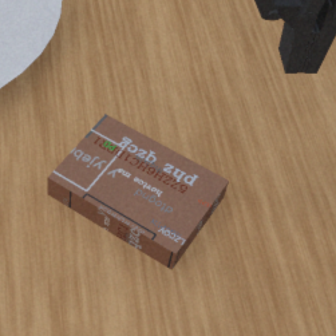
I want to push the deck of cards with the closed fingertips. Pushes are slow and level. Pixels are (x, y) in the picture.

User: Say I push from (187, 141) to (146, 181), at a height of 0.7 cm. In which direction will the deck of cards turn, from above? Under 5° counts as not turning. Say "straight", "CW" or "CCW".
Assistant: straight
